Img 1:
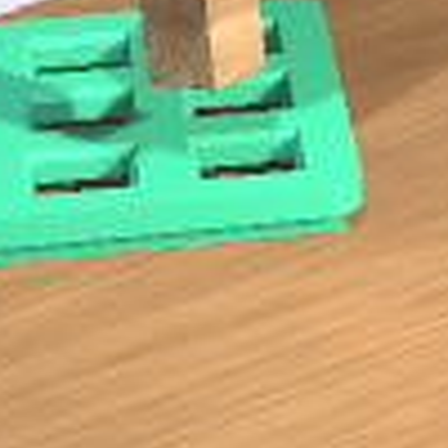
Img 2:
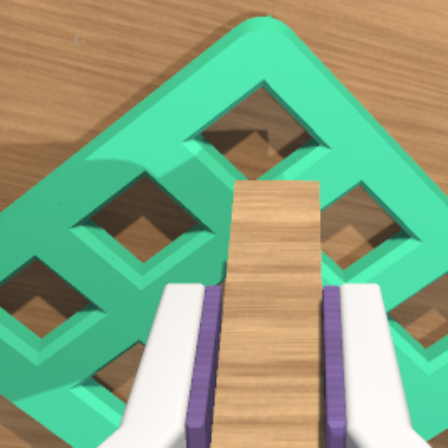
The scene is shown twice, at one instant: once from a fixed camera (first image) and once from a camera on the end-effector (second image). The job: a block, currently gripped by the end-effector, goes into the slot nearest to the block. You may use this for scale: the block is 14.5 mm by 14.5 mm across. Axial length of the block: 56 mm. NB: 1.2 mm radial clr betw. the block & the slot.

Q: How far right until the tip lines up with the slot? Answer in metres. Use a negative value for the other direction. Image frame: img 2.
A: -0.0028

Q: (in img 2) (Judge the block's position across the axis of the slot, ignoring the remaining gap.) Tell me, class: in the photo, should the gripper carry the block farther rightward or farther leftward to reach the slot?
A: It should carry it farther leftward.

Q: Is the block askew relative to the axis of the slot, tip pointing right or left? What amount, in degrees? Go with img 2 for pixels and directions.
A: Right, 4 deg

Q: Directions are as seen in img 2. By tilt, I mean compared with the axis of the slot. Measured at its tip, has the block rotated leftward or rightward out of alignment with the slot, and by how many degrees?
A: Rightward, 4°

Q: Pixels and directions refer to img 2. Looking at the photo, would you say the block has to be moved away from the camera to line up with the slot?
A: No

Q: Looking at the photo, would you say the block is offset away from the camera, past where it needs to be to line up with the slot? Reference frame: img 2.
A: Yes

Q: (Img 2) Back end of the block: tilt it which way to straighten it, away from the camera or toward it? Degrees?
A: Toward the camera, 4°
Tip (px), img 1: [207, 77]
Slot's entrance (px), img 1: [245, 153]
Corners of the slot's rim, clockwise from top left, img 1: [195, 139], [290, 130], [297, 167], [199, 176]
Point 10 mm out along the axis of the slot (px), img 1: [240, 100]
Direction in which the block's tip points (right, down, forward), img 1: [0.06, 0.93, 0.36]
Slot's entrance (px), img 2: [257, 146]
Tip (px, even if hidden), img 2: [277, 211]
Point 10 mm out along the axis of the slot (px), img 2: [259, 176]
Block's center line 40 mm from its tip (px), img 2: [271, 395]
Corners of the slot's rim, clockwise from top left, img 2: [193, 143], [262, 90], [321, 149], [252, 199]
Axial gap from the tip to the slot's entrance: 0.0147 m
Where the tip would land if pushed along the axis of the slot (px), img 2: [274, 165]
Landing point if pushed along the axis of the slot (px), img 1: [215, 155]
